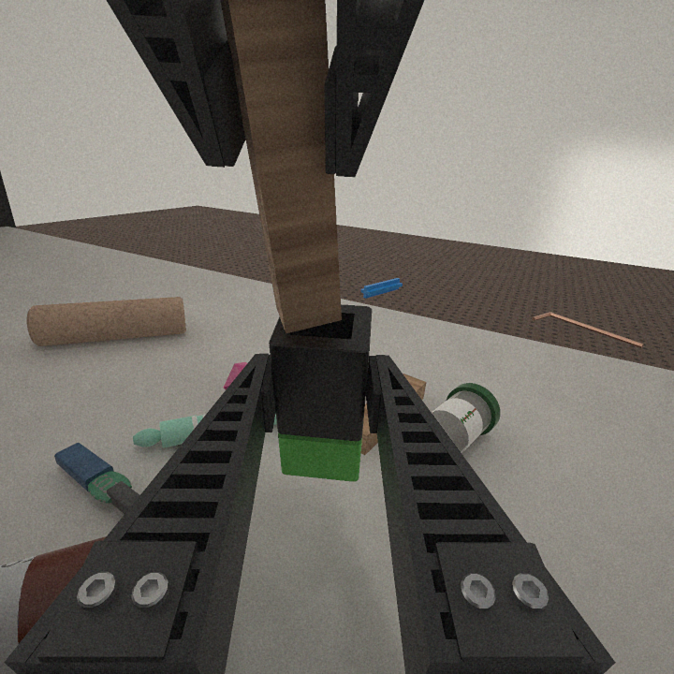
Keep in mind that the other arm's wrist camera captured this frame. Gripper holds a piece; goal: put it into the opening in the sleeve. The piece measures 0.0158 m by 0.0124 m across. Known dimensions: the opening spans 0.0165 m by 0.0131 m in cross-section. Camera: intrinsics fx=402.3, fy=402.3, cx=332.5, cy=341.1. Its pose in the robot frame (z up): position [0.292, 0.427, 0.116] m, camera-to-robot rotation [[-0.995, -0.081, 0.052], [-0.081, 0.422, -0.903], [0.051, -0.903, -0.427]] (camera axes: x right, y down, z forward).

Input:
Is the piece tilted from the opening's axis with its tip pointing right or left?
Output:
Right
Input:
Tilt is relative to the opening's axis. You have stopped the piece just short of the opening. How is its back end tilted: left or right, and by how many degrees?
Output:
Left, 4.1°
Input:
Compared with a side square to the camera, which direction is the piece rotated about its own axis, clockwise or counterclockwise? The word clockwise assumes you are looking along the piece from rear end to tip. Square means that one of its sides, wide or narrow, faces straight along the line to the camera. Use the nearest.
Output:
Counterclockwise
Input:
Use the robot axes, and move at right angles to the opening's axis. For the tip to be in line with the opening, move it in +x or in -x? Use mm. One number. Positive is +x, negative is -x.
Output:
-4.6
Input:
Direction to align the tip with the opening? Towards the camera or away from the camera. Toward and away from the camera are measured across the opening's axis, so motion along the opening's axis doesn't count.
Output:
Towards
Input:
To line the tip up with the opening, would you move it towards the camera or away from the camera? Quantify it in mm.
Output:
2.8 mm towards
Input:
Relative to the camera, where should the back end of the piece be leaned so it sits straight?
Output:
Away from the camera
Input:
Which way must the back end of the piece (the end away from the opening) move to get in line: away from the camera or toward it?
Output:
Away from the camera
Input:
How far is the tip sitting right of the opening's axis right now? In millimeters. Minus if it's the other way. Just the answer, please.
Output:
-4.3
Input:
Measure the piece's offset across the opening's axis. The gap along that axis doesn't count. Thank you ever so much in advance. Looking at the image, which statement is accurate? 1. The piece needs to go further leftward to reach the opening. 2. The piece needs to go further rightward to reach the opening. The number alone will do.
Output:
2
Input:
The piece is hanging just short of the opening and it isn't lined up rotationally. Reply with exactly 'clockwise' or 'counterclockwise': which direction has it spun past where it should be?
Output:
counterclockwise
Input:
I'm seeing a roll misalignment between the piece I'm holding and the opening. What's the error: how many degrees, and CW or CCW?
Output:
24.0° CCW
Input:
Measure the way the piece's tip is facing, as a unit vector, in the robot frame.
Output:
[-0.08, -0.28, -0.96]
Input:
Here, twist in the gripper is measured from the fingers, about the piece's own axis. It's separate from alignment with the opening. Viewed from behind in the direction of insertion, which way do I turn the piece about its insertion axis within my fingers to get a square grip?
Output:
Clockwise
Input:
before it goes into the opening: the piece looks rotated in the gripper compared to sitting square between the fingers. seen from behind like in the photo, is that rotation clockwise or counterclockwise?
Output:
counterclockwise
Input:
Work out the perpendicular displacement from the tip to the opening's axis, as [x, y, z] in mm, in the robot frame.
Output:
[-4.6, 2.2, -0.3]
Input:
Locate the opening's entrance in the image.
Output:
x=323, y=323
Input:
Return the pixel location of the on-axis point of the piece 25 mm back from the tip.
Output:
x=298, y=232
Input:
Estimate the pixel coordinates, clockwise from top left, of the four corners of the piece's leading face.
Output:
x=276, y=308, x=328, y=296, x=341, y=320, x=285, y=333
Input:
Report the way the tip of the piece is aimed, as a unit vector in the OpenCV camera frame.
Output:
[0.05, 0.75, 0.66]
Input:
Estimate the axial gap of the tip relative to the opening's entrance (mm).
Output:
1.5
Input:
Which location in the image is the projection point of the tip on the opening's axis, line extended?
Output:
x=323, y=319
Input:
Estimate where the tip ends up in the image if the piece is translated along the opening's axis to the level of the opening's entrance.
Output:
x=308, y=318
